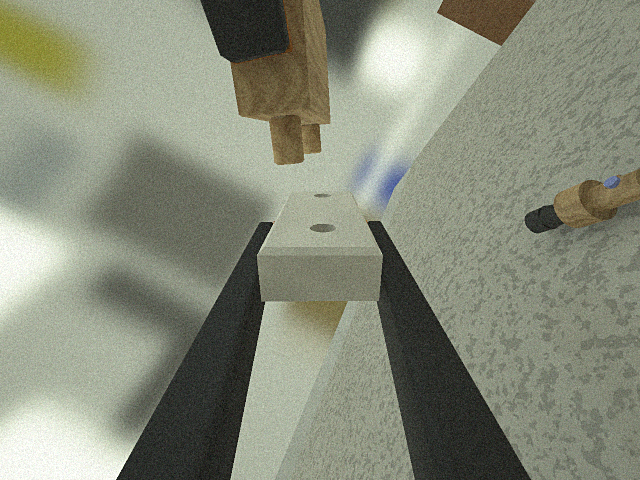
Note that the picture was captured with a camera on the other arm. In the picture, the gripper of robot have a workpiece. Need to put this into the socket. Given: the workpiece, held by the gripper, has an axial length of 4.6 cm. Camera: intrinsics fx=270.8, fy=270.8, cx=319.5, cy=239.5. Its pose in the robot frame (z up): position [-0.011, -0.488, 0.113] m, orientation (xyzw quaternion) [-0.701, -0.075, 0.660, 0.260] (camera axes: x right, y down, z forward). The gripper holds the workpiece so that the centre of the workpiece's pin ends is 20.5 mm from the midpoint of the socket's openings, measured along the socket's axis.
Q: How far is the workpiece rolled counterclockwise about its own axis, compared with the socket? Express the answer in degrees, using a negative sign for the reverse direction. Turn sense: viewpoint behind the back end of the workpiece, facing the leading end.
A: -5
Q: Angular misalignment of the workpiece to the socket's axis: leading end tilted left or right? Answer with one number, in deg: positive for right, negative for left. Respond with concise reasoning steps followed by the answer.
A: Leading end at (303, 157)
30 mm back along its center line: (294, 55)
If it were straight, that would be at (300, 54)
The difference has a component of 6.6 px left
At about 3.26 px/mm, that's 6.6 / 3.26 = 2.0 mm
Its back end leans asin(2.0 / 30) = 4° that way, so its leading end points right
=> 4
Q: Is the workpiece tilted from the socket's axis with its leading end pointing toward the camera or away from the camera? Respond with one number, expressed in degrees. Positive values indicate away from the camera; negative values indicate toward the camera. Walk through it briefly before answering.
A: Leading end at (303, 157)
30 mm back along its center line: (294, 55)
If it were straight, that would be at (300, 54)
The difference has a component of 0.6 px away from the camera
At about 0.87 px/mm, that's 0.6 / 0.87 = 0.7 mm
Its back end leans asin(0.7 / 30) = 1° that way, so its leading end points toward the camera
=> -1
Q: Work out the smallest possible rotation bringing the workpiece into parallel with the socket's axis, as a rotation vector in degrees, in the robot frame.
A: [-3, 3, 0]
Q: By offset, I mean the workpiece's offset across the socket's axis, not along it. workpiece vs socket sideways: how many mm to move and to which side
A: 6.8 mm, right
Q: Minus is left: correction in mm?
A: 6.8 mm
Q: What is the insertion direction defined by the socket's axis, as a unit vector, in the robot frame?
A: [-0.58, -0.69, -0.43]
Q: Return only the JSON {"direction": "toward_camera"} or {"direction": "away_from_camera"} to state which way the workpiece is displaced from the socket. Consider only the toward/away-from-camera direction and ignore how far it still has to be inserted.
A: {"direction": "toward_camera"}
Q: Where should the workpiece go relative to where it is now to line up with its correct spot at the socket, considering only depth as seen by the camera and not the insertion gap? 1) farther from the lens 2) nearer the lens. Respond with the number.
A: 1
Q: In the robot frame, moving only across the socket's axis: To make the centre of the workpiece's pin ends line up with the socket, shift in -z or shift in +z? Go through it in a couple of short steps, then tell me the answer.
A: Move right ≈ 6.8 mm, along [0.10, 0.47, -0.88]
Move away from the camera ≈ 7.7 mm, along [-0.81, 0.55, 0.20]
z: 6.8 × -0.88 + 7.7 × 0.2 = -4.4 mm
=> -z
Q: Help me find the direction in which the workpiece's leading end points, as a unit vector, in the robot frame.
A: [-0.55, -0.67, -0.50]
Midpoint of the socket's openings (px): (322, 208)
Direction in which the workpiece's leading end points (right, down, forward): [0.07, 0.93, 0.35]
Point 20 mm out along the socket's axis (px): (322, 156)
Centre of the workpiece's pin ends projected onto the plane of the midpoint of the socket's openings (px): (305, 214)
